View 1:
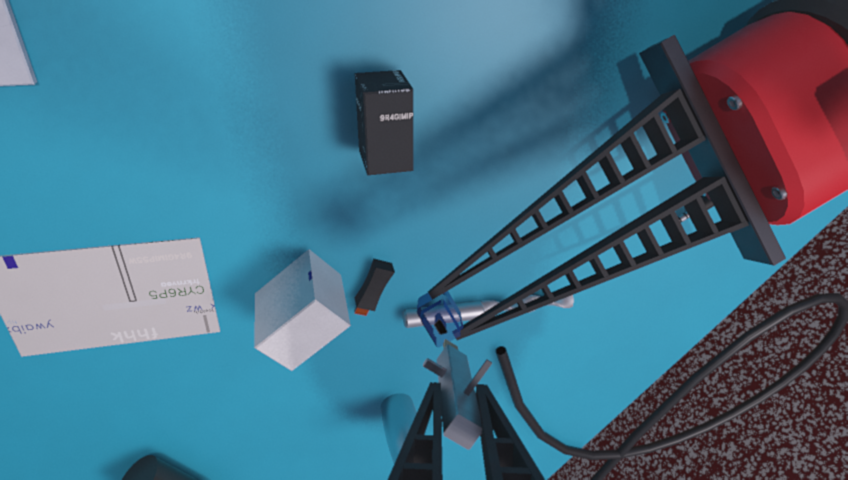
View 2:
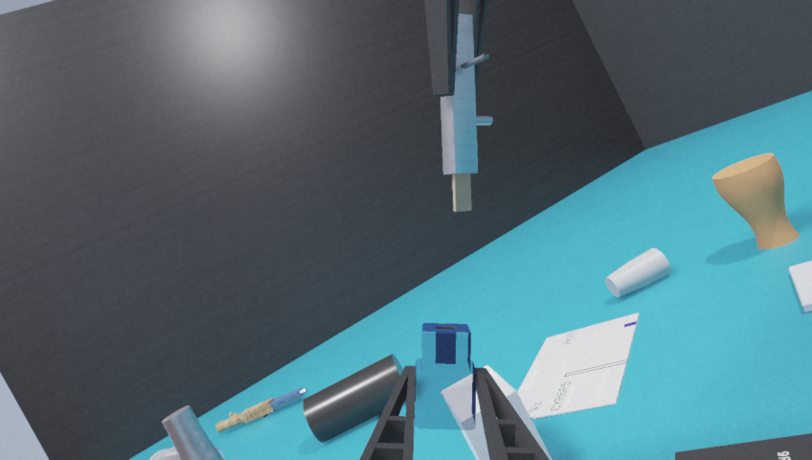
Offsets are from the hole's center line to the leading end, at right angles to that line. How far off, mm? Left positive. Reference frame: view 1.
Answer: -3 mm

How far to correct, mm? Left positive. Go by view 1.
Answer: 3 mm

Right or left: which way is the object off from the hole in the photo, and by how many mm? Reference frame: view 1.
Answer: Right, 3 mm

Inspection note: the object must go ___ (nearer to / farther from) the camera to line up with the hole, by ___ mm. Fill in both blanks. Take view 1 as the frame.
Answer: Farther from, 5 mm

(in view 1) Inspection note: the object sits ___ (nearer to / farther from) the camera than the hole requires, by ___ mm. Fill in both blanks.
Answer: Nearer to, 5 mm

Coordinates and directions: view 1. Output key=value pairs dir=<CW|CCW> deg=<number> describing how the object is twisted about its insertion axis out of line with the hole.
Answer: dir=CCW deg=27

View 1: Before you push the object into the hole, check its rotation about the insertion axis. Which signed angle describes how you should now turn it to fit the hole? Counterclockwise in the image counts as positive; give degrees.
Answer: -27°

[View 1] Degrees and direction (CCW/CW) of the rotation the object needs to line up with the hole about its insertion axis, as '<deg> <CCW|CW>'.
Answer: 27 CW

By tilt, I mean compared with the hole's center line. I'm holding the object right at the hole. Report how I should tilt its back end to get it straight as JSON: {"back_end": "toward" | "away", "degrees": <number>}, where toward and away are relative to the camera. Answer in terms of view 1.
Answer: {"back_end": "toward", "degrees": 3}
